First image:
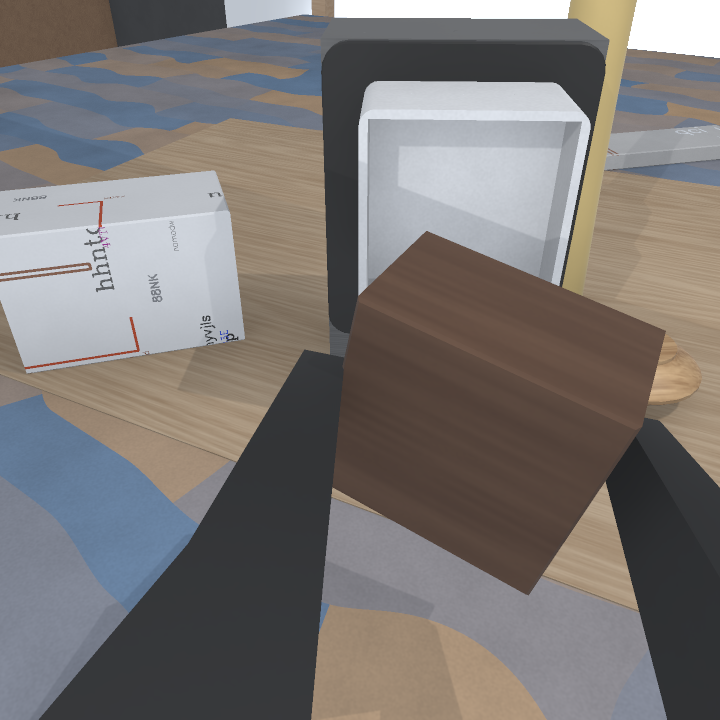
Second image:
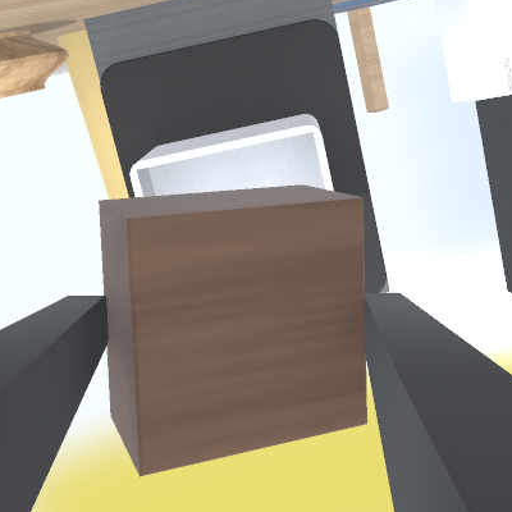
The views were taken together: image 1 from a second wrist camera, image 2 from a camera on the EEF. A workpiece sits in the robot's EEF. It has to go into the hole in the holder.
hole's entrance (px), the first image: [464, 220]
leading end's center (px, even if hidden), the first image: [500, 370]
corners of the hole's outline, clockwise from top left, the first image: [367, 118], [582, 121], [546, 307], [366, 302]
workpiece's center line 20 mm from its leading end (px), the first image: [458, 443]
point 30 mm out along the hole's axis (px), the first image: [477, 283]
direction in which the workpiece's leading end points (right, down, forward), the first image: [0.47, -0.51, 0.72]
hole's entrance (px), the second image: [244, 236]
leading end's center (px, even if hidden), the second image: [209, 294]
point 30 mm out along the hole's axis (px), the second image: [235, 274]
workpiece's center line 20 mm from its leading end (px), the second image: [249, 324]
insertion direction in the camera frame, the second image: [-0.01, -0.19, 0.98]
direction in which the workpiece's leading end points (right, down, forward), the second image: [-0.41, -0.08, 0.91]
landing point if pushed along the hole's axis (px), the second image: [232, 222]
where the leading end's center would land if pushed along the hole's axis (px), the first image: [471, 237]
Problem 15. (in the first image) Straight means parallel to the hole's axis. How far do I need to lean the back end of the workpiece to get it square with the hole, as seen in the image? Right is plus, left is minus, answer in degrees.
23°
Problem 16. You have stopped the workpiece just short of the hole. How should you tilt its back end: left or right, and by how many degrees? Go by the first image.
Right, 23°
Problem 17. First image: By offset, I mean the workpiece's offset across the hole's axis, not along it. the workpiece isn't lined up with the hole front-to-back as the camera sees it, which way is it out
back, away from the camera
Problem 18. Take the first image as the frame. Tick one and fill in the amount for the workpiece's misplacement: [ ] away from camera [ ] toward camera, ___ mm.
Away from camera, 4.6 mm
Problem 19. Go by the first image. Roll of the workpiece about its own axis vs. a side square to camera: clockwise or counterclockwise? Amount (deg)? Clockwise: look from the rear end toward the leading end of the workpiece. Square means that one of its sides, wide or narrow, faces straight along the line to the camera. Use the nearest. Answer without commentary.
counterclockwise, 5 degrees
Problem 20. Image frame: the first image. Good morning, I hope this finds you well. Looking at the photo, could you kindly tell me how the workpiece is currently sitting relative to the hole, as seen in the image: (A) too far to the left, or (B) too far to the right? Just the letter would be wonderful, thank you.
B
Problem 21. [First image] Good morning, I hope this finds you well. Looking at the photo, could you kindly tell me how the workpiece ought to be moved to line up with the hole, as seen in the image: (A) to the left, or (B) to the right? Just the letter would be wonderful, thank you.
A
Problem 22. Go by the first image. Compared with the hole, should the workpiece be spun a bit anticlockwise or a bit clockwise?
anticlockwise
